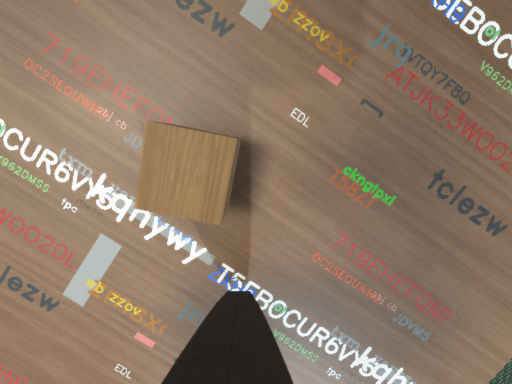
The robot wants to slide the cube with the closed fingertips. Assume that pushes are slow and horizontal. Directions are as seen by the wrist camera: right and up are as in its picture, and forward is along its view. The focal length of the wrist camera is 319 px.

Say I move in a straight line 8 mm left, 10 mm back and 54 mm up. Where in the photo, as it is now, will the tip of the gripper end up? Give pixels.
(219, 186)

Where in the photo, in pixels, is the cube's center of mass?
(193, 169)

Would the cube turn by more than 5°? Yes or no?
Yes

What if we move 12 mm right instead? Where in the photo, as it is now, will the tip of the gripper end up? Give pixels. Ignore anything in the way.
(262, 296)
